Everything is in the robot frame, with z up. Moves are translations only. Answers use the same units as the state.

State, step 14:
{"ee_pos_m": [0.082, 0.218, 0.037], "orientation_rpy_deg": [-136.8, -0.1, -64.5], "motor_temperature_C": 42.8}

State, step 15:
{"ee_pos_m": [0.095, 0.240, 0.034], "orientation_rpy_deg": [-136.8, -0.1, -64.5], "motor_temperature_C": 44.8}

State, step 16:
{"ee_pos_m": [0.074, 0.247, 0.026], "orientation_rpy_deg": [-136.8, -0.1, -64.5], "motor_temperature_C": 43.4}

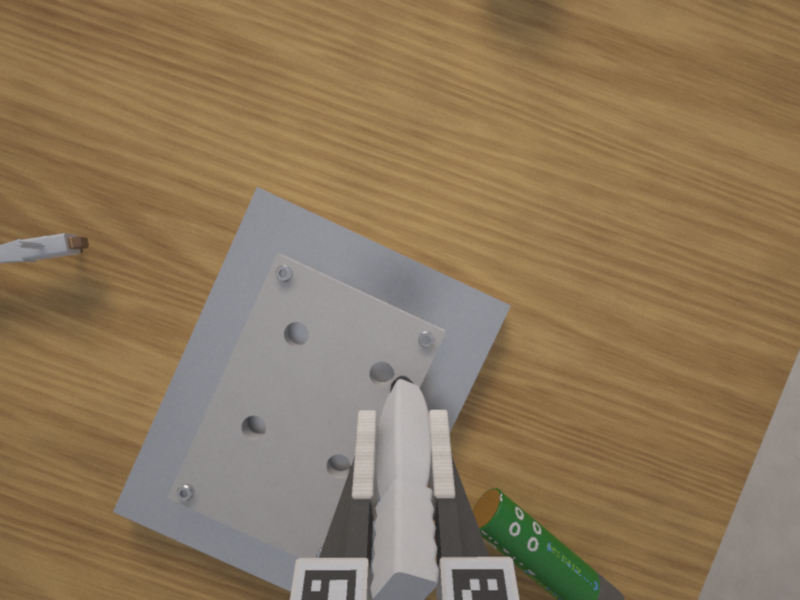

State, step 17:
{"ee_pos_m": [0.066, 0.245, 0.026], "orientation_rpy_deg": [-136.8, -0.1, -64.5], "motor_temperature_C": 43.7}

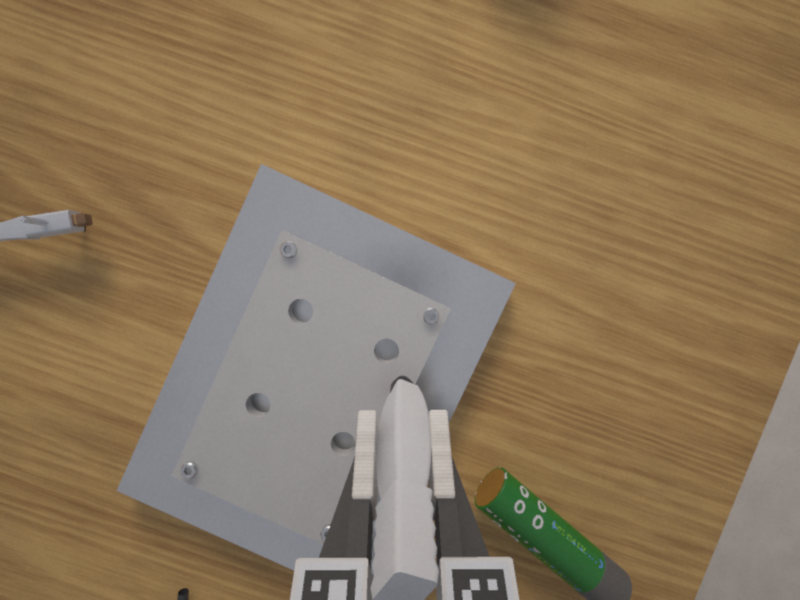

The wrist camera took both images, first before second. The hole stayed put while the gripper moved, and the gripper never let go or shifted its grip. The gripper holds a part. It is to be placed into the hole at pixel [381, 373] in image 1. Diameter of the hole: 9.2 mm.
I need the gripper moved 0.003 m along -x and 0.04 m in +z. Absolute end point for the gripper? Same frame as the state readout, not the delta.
[0.063, 0.245, 0.066]
